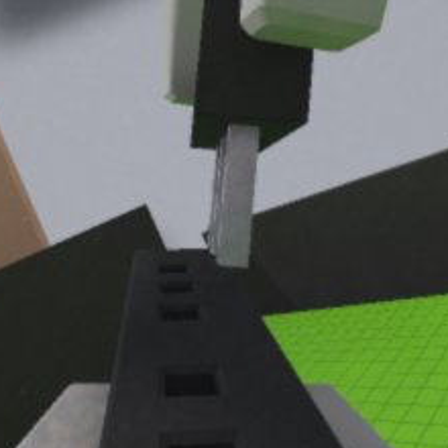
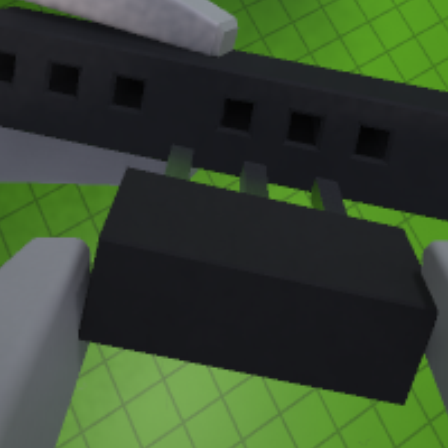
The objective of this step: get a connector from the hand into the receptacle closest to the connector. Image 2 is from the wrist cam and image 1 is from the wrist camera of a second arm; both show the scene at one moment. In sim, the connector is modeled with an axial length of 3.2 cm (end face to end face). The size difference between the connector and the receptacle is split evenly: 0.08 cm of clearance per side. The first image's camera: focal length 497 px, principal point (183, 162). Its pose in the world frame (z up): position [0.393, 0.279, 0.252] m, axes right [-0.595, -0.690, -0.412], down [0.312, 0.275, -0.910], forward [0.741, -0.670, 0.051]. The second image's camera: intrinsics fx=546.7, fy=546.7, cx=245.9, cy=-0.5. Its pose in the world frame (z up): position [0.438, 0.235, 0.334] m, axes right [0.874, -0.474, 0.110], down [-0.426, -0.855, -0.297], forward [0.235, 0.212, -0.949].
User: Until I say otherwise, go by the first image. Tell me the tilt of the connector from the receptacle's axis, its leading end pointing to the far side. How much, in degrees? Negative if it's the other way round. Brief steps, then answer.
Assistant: If it were straight, the connector would be seen about 77° from end-on
It's seen about 84° from end-on
Its back end leans 84 - 77 = 7° to the far side, so its leading end points to the near side
Final answer: -7

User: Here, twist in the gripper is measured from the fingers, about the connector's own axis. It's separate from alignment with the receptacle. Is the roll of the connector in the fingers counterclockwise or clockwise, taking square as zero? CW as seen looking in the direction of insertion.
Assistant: Clockwise

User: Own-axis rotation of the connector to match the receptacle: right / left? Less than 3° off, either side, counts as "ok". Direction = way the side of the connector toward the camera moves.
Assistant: Right

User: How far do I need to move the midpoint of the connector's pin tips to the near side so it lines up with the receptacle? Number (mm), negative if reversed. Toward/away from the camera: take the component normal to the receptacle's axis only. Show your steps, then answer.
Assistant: The first image: leading end at (223, 253), receptacle at (176, 286)
The second image: leading end at (252, 173), receptacle at (304, 130)
Let g be the gap along the axis, d the offset away from the first image's camera, and s the offset to the right in the first image
s ≈ 7.3 mm
In the first image it looks 4.6 mm out along the axis: 0.96 g + 0.28 d - 0.01 s = 4.6
In the second image it looks -9.0 mm across the axis (right is positive): 0.93 d - 0.36 s = -9.0
Solving: g = 6.9 mm, d = -6.9 mm
Final answer: -6.9

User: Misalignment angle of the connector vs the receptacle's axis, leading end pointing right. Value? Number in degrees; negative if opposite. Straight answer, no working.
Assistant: -6

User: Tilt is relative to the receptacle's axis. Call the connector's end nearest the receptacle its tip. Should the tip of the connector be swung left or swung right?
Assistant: It should be swung right.

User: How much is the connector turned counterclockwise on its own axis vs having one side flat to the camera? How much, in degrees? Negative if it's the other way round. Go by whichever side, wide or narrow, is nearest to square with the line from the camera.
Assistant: 5

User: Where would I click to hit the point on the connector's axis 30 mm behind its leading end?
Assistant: (241, 54)

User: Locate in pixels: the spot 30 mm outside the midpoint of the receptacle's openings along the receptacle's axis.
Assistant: (174, 100)

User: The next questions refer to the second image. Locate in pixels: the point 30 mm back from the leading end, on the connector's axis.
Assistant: (257, 315)

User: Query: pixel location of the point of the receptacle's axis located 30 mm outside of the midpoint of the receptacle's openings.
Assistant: (311, 209)

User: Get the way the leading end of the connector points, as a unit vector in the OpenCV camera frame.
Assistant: [-0.01, -0.21, 0.98]

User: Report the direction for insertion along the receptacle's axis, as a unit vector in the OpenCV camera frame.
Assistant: [0.08, -0.08, 0.99]

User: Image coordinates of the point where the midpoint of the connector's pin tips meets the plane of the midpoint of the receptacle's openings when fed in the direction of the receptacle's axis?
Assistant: (255, 157)

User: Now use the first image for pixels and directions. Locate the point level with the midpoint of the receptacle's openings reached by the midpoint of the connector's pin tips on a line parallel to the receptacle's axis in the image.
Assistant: (224, 300)

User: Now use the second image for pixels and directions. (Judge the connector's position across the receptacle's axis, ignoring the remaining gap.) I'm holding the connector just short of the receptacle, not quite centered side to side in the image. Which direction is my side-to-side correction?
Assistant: Rightward.

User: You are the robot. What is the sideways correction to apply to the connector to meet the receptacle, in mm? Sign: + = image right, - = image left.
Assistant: +8.3 mm

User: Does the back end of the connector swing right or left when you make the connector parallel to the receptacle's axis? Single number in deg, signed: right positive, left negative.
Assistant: -5

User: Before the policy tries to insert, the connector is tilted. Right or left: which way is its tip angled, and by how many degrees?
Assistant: Left, 5 degrees
